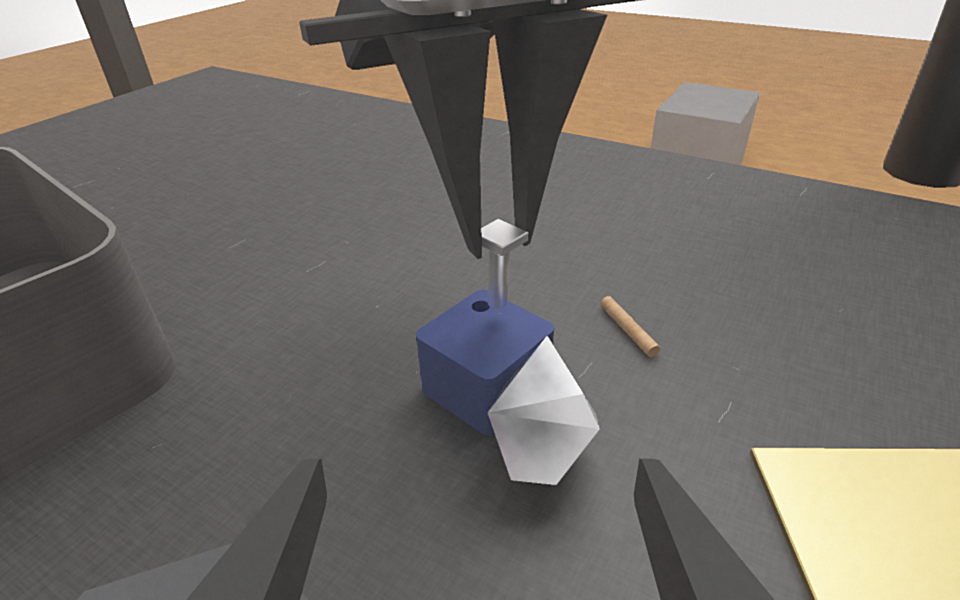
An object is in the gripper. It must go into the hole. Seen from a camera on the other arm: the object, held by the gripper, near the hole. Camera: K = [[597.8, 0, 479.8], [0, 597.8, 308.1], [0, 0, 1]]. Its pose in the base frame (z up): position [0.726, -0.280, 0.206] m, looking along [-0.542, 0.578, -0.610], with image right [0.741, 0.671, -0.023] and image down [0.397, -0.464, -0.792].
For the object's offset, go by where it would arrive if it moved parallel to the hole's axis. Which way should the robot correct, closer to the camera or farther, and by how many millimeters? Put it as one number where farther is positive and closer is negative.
+10 mm

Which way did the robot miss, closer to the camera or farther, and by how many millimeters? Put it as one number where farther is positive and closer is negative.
-10 mm

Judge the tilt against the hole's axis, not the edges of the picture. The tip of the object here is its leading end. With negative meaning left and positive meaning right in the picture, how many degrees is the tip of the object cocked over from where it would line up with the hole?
-2.0°

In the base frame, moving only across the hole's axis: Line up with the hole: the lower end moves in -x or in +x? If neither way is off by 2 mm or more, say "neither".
-x

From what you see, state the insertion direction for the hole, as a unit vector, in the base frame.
[0.00, 0.00, -1.00]

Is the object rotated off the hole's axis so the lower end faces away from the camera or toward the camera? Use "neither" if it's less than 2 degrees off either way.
neither

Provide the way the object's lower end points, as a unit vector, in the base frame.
[-0.03, -0.02, -1.00]

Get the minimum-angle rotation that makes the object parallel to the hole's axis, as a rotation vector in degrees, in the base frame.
[1, -2, 0]
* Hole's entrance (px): [480, 306]
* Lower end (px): [497, 302]
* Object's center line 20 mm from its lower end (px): [498, 265]
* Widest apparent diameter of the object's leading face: 19 px
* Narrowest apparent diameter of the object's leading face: 12 px
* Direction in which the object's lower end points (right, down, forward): [-0.01, 0.79, 0.61]
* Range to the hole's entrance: 28.2 cm
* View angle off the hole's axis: 52.6 degrees
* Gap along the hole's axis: 9 mm
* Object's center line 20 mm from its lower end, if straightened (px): [497, 265]
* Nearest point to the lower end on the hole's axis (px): [480, 290]
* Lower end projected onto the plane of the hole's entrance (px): [497, 319]
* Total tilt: 2.0 degrees
